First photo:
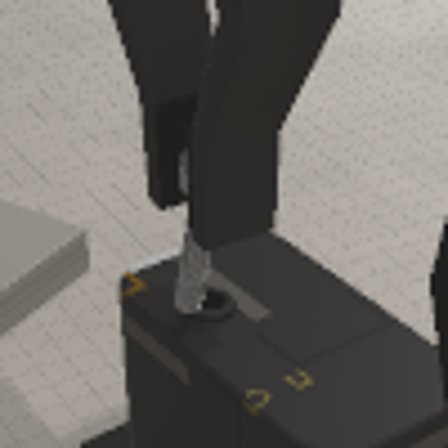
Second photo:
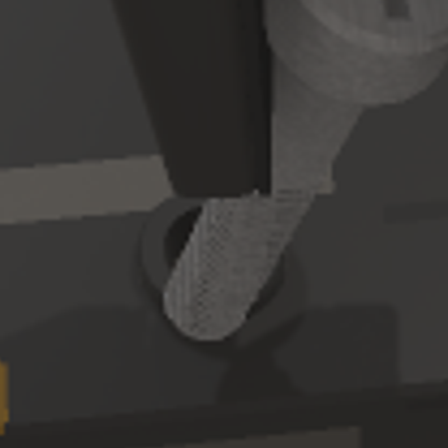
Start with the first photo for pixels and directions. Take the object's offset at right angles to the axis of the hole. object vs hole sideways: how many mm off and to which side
4.8 mm, left
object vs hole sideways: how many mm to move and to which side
4.8 mm, right
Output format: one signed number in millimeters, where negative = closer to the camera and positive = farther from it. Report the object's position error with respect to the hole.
-2.1
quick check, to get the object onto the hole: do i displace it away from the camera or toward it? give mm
away from the camera, 2.1 mm
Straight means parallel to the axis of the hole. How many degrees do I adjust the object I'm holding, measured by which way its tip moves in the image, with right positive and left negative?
8°
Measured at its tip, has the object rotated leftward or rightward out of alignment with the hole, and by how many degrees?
Leftward, 8°
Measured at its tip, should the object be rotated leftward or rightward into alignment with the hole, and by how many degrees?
Rightward, 8°
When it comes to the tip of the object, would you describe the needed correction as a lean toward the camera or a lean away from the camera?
Toward
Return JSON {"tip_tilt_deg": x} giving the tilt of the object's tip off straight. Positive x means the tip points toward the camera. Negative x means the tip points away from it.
{"tip_tilt_deg": -16}
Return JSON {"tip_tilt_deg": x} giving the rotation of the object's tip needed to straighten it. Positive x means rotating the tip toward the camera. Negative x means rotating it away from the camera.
{"tip_tilt_deg": 16}
